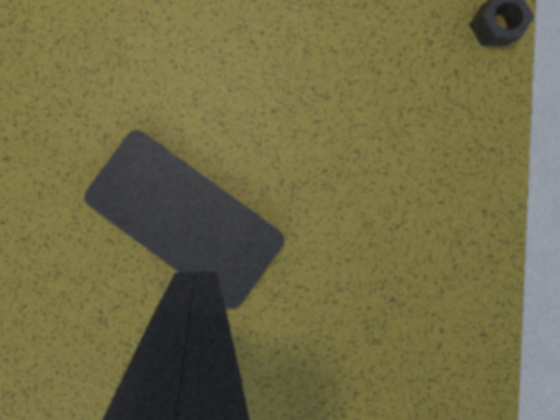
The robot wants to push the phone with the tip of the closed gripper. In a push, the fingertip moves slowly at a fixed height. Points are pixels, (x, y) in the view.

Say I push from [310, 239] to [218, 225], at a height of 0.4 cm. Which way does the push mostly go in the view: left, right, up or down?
left

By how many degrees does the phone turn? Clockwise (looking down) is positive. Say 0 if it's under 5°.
0
